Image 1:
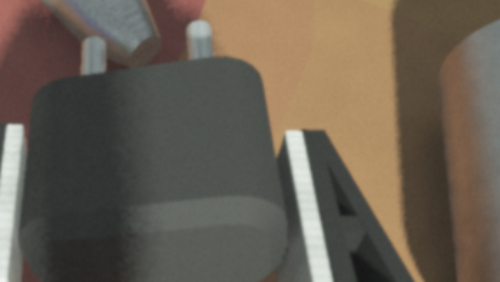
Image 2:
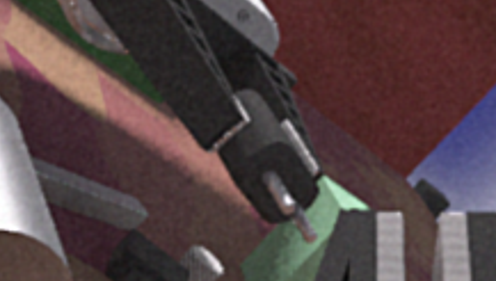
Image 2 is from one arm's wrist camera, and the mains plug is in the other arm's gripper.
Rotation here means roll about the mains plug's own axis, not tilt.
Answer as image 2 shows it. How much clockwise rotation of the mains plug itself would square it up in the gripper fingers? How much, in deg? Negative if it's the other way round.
-13
